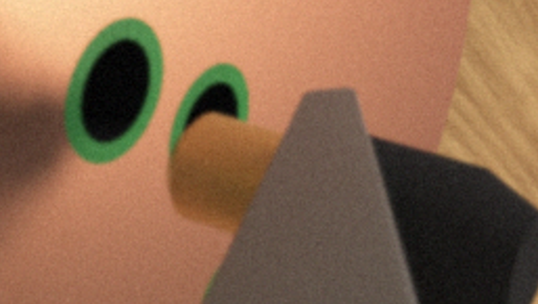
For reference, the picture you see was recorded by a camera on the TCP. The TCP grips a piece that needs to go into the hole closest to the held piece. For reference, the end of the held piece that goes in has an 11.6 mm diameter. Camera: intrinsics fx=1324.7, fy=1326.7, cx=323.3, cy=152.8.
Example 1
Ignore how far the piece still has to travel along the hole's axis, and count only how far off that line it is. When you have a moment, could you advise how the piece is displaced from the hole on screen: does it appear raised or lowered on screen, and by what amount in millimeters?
Lowered, 4.6 mm
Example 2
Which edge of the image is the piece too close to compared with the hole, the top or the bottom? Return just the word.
bottom
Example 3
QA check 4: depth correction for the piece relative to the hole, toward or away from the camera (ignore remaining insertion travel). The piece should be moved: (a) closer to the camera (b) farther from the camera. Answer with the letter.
a
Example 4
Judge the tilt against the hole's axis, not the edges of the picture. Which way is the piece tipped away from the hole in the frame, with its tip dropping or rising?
dropping
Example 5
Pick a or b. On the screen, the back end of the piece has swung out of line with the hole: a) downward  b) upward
b
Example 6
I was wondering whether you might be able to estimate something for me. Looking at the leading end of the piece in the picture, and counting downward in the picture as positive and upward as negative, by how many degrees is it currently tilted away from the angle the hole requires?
+2°
